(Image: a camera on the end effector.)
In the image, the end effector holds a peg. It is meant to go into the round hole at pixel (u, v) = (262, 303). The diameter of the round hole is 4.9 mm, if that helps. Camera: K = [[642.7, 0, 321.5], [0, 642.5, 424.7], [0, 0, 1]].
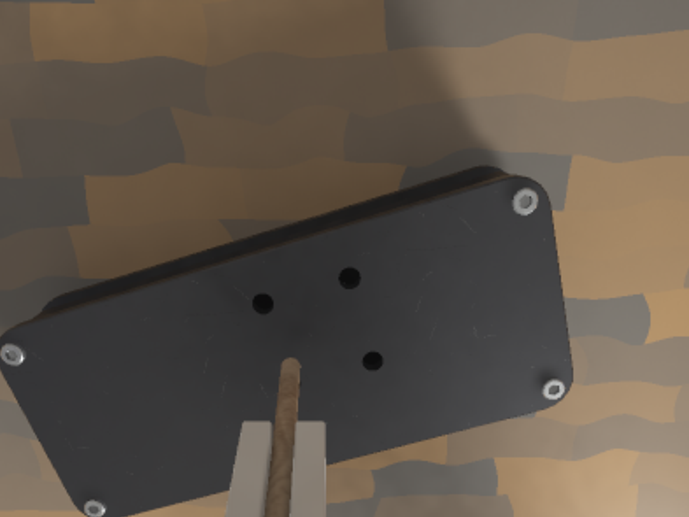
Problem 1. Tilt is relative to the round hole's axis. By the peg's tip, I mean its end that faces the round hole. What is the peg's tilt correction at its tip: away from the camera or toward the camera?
The tip needs 7° away from the camera.
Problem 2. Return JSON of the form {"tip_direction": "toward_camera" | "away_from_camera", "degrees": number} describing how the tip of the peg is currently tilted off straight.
{"tip_direction": "toward_camera", "degrees": 7}
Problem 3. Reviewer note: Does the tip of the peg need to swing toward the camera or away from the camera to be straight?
The tip needs to swing 7° away from the camera.
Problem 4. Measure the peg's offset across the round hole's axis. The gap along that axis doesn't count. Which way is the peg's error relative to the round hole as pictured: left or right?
Right
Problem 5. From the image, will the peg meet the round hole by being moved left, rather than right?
Yes
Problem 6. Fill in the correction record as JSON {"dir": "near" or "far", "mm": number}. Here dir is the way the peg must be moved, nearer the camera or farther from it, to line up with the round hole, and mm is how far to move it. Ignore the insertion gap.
{"dir": "near", "mm": 10}
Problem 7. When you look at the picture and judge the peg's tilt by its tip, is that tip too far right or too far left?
The tip is too far left.
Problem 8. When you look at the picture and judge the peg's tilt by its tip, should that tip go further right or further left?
The tip should go further right.
